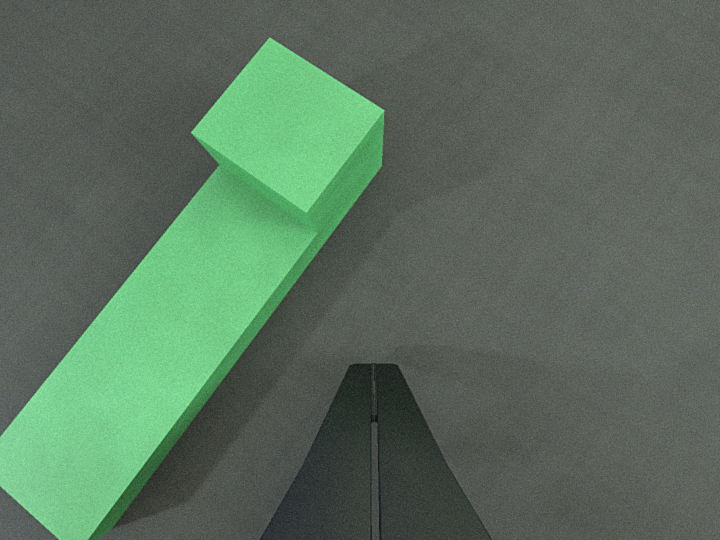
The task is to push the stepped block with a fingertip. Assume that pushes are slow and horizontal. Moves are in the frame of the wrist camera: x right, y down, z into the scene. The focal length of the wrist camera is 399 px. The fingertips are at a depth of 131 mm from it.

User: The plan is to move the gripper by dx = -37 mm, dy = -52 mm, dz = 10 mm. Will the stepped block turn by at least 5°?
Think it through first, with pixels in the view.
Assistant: The push goes from (373, 366) to (268, 213).
In the view, it goes mostly up.
The center of mass is at (222, 263). Projected to the push's height, it's at (227, 266).
The push's line passes right of the center of mass.
Pushing up, right of the center of mass, turns it counterclockwise.
Answer: Yes

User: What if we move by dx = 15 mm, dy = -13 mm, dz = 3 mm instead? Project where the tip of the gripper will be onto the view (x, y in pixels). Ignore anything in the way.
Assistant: (419, 326)
